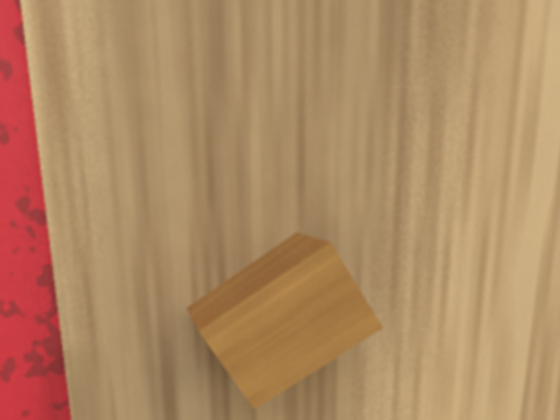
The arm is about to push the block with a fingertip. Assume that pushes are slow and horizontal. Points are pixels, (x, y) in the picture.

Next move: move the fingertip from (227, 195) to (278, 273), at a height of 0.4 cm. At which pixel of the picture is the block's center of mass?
(276, 317)

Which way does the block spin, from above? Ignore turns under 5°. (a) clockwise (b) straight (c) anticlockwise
a
